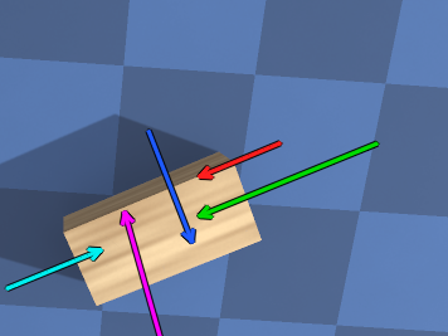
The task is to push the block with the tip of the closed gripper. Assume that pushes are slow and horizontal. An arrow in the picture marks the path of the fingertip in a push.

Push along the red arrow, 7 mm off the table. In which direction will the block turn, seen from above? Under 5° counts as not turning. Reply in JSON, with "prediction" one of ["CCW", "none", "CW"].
{"prediction": "CCW"}
